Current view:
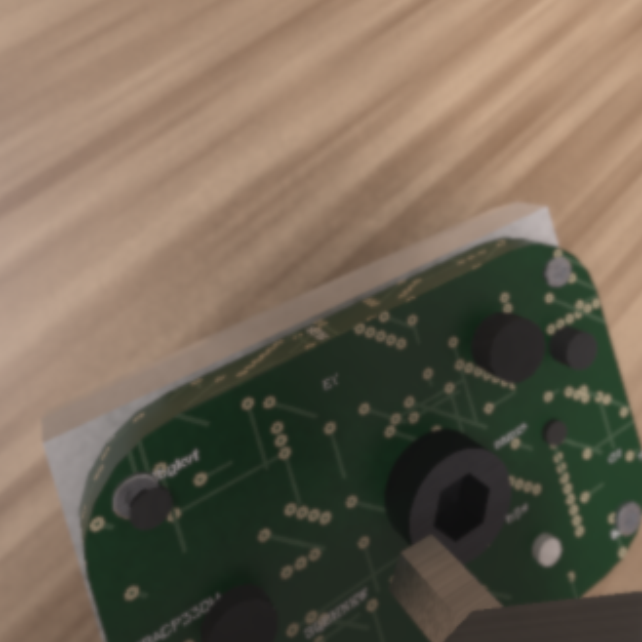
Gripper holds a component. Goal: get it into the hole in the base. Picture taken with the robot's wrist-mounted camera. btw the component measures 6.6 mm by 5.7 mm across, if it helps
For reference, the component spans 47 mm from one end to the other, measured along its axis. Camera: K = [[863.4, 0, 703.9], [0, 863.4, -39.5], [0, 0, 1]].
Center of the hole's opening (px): (462, 507)
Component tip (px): (418, 567)
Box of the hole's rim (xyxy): [434, 474, 489, 540]
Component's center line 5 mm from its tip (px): (440, 592)
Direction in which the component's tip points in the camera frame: [-0.68, 0.02, 0.73]
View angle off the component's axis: 40°
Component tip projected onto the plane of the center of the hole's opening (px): (389, 536)
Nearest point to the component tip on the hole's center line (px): (494, 534)
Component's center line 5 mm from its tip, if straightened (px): (436, 587)

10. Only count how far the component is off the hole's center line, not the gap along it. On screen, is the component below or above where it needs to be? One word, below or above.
below

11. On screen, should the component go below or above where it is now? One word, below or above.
above

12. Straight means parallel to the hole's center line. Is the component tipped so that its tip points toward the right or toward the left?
Its tip points toward the left.

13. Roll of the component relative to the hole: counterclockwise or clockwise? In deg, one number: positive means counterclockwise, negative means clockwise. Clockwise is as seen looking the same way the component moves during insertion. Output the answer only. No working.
-6

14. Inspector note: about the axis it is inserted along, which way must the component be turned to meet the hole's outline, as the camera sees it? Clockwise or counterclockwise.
counterclockwise

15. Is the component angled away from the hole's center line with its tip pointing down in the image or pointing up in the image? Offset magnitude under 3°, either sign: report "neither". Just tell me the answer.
Up

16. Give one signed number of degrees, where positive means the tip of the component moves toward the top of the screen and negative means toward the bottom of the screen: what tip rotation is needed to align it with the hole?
-7
